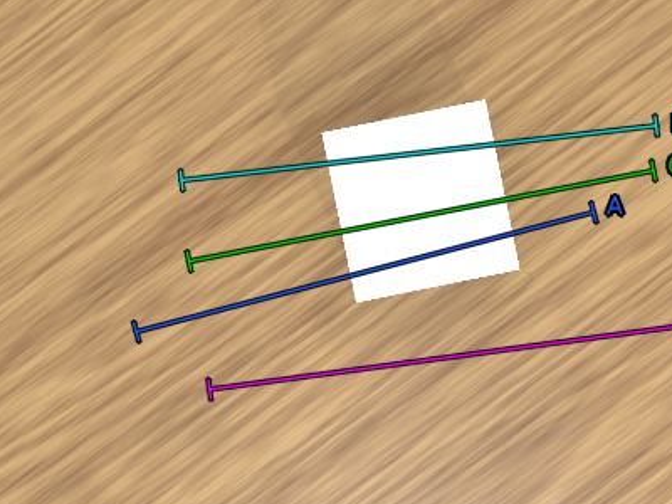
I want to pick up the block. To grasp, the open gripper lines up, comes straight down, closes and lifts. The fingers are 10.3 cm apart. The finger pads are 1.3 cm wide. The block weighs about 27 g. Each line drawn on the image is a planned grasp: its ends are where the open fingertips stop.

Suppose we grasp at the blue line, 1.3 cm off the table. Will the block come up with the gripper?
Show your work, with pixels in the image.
Open fingertips: [136, 331] and [593, 212]
Way in: clear.
The fingers overlap it by 1.3 cm from their tips.
Width at the pads: 3.5 cm
Once gripped, the pads press on it about 5° from head-on.
Weight: about 27 g
Center of mass: [419, 203], 1.3 cm horizontally from the middle of where it's gripped
The pads can hold that.
Answer: Yes
